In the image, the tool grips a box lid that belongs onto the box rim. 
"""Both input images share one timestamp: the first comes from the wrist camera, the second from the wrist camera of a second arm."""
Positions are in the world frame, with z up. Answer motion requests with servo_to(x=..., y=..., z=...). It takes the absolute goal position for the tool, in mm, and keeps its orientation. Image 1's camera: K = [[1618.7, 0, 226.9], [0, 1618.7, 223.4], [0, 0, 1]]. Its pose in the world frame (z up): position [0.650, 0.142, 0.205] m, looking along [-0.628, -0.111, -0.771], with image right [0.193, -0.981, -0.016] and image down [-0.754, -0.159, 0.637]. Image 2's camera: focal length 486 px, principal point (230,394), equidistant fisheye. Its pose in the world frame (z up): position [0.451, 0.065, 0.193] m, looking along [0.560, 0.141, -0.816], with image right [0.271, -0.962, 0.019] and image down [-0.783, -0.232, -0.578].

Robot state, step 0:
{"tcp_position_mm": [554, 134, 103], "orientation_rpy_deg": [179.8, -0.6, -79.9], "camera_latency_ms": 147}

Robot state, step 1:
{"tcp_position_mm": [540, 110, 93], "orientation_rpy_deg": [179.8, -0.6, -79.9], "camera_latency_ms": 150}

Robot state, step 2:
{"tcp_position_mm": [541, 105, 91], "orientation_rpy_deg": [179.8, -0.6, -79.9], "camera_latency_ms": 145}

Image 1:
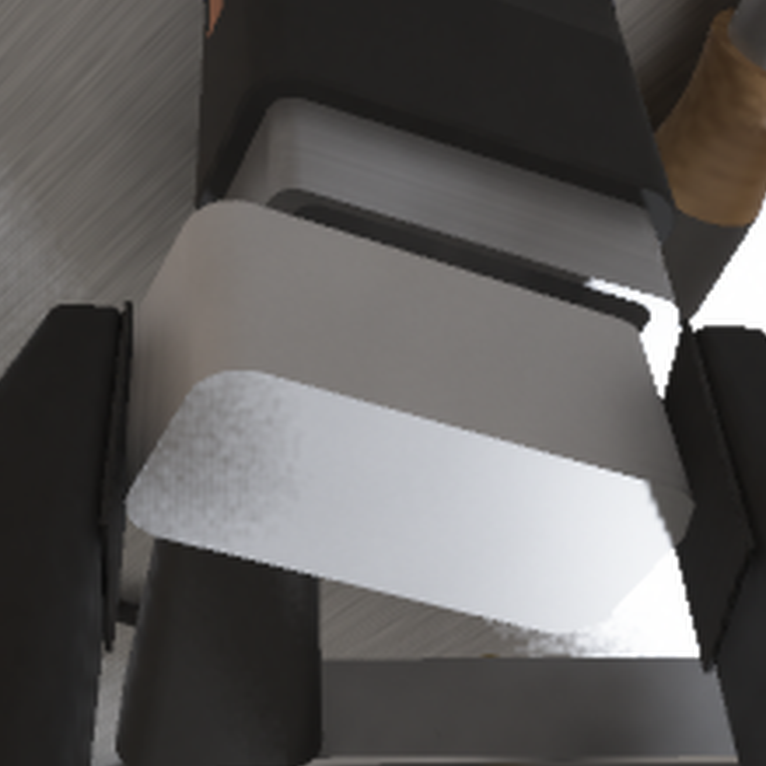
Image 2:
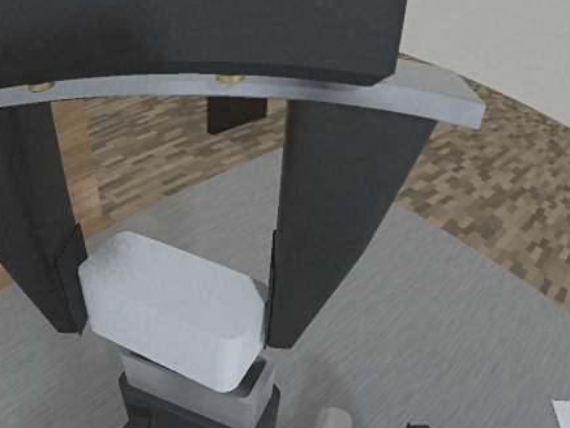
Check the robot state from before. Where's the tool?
[541, 105, 91]
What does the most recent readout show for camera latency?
145 ms
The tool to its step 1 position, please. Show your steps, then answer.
Now at [541, 105, 91]
Move by [-1, 5, 2]
x: 541 - 1 = 540
y: 105 + 5 = 110
z: 91 + 2 = 93
Final answer: servo_to(x=540, y=110, z=93)
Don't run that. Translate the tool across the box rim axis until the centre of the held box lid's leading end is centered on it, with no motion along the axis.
servo_to(x=540, y=98, z=91)
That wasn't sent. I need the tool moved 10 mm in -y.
servo_to(x=541, y=95, z=91)
